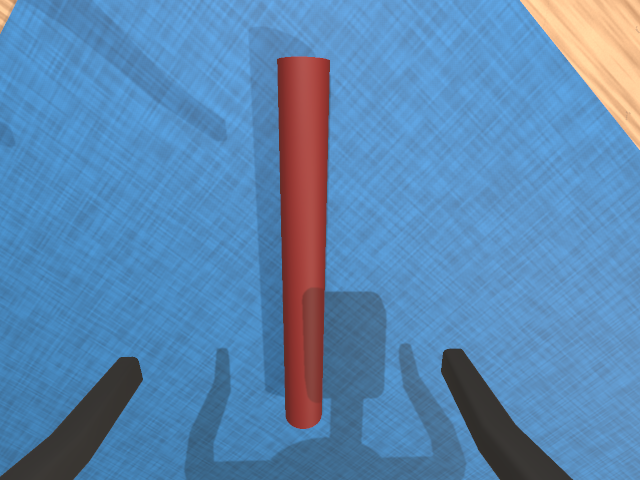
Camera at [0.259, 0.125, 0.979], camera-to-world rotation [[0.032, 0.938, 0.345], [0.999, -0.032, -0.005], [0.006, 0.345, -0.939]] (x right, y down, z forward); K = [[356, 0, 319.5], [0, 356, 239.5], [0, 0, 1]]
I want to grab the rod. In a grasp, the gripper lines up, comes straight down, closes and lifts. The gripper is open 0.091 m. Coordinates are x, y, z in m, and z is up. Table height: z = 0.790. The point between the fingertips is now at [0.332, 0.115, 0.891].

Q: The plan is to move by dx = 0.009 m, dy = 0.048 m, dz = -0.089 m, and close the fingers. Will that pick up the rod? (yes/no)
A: no
